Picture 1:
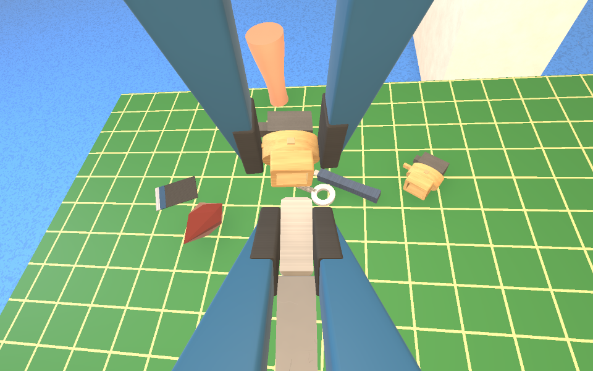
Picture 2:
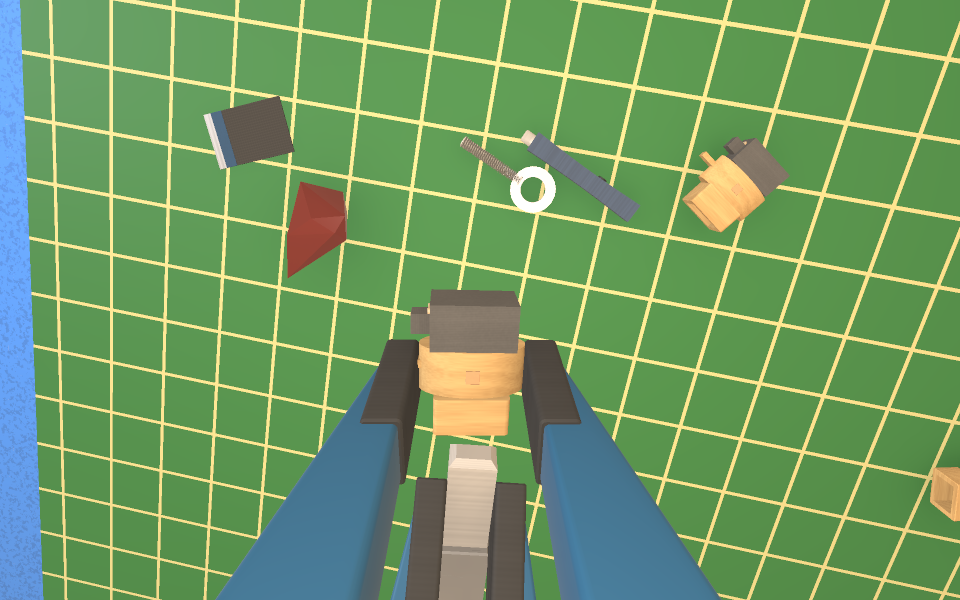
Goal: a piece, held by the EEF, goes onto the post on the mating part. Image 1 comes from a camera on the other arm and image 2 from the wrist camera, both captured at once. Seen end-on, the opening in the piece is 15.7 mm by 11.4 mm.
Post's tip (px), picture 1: (296, 199)
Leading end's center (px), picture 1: (291, 179)
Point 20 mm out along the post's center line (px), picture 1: (296, 162)
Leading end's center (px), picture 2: (469, 419)
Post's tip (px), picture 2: (473, 451)
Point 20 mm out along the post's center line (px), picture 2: (479, 396)
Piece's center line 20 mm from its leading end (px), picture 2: (471, 358)
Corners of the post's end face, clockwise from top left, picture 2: (456, 443), (490, 446), (491, 460), (456, 457)
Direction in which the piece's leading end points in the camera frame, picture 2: [-0.04, 0.95, 0.31]
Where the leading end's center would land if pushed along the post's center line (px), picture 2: (466, 449)
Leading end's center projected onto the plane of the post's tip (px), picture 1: (291, 200)
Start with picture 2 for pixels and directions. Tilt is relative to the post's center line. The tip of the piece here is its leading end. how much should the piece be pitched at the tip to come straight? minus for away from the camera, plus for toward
-6°
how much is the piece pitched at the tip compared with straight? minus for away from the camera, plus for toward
+6°
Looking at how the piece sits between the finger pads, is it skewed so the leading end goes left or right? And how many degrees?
Left, 2 degrees
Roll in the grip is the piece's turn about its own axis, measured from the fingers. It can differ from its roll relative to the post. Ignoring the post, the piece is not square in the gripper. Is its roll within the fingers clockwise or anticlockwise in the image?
Anticlockwise
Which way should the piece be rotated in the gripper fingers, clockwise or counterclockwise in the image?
Clockwise
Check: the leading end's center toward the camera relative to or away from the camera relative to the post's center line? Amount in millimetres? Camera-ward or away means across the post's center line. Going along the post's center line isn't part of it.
Away, 1 mm
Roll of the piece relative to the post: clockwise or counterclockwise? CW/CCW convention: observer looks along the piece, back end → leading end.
Counterclockwise
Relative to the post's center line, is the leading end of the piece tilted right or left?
Right
